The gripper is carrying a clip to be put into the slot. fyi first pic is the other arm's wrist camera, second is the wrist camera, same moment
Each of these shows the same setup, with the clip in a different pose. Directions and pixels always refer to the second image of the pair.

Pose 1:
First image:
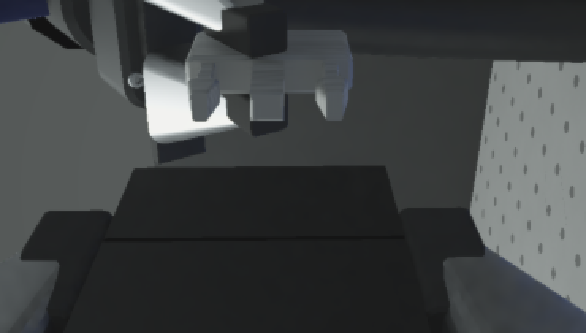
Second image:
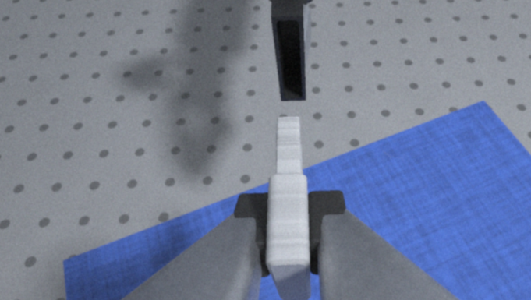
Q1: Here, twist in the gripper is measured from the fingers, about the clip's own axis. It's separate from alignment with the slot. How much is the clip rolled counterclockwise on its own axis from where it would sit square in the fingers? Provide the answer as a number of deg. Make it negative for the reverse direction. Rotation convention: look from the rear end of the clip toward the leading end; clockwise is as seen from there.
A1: 0
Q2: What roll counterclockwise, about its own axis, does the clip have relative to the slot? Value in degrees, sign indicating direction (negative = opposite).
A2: 0
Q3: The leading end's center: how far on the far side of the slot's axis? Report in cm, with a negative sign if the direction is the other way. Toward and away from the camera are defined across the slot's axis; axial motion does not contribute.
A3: 0.0
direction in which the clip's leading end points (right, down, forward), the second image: [-0.04, -0.86, 0.51]
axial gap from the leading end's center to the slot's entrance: 3.9 cm

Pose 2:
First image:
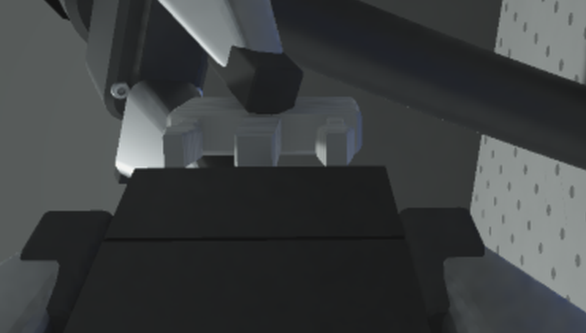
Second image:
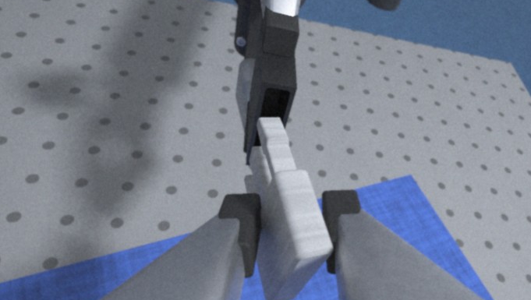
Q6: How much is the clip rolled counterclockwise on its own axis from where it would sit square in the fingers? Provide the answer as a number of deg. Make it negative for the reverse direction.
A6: -17
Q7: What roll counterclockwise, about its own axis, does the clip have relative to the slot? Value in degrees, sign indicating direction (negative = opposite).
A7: 0
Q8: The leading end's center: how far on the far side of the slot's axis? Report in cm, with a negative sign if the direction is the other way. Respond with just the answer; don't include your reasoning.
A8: -0.2
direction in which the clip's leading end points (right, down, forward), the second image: [-0.30, -0.83, 0.48]
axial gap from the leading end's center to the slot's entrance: 1.1 cm

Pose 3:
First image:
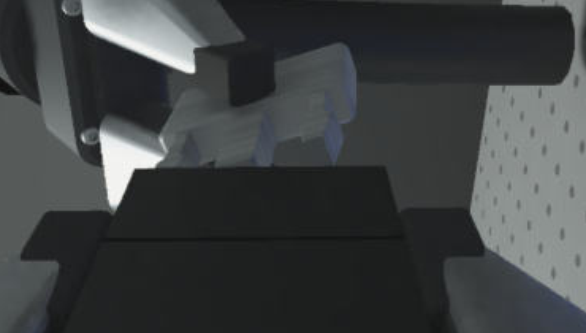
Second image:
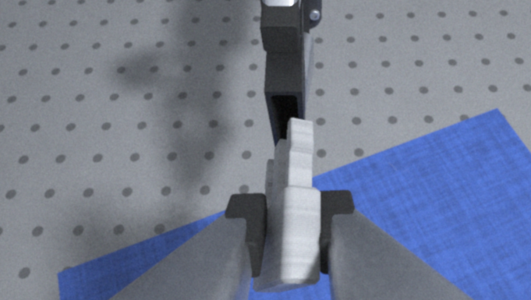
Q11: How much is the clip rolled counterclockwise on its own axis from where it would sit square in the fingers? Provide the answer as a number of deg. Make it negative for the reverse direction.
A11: -19
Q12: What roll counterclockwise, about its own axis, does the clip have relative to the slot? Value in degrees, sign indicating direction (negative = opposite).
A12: -19
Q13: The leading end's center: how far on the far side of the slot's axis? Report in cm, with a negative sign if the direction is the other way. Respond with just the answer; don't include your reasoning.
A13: -0.4
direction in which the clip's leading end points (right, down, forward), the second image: [0.01, -0.93, 0.36]
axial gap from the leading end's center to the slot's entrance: 0.7 cm
